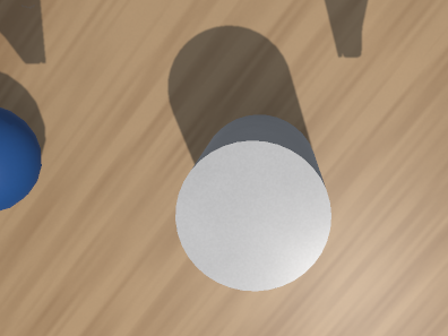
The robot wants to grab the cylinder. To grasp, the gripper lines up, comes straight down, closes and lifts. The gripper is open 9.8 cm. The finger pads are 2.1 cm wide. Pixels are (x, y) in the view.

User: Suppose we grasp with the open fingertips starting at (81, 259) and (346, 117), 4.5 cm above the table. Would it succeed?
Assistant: Yes
